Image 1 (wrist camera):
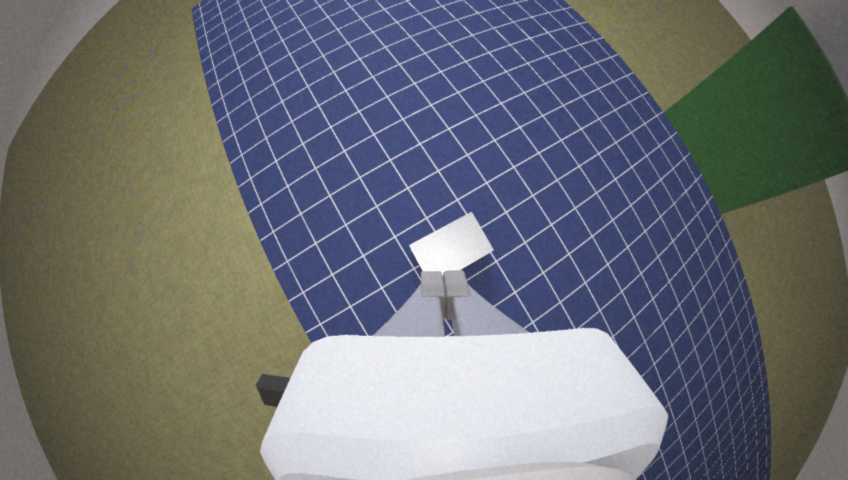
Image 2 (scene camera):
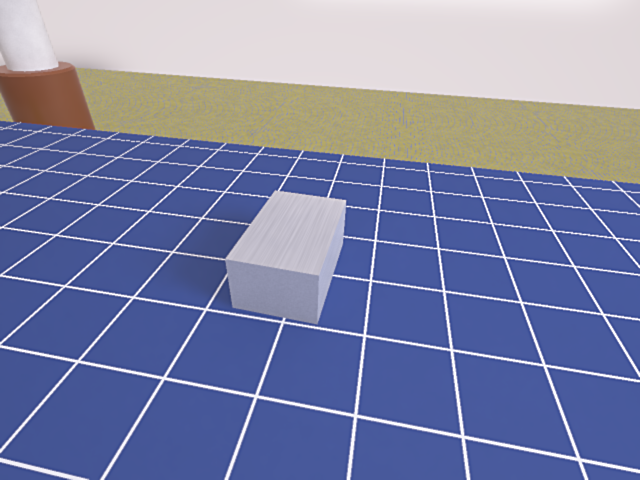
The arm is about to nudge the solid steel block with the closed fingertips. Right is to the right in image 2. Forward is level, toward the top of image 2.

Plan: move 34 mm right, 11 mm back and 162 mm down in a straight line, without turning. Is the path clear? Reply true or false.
false
